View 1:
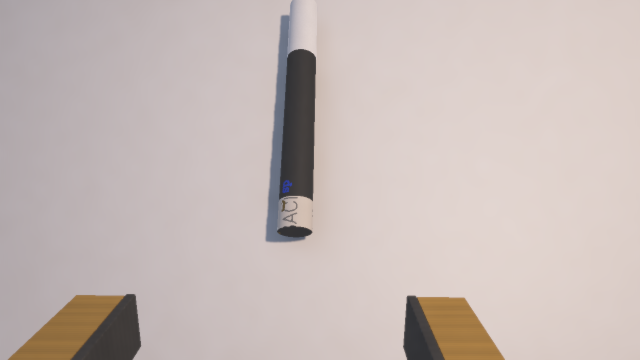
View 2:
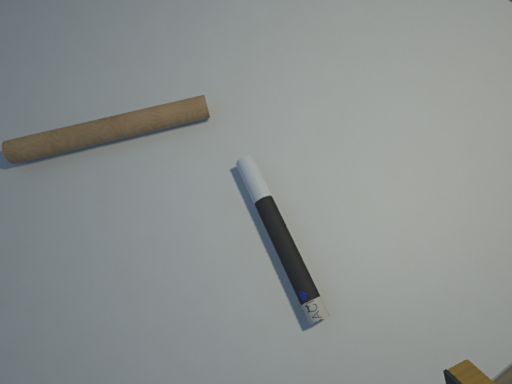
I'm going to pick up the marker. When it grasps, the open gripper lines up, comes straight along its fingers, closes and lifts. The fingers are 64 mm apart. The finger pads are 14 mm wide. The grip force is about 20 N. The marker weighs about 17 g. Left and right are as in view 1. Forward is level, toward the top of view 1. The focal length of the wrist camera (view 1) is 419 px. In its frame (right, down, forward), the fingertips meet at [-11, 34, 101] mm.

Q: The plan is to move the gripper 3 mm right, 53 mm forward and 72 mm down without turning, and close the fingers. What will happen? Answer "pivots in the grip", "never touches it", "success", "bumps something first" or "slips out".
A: success
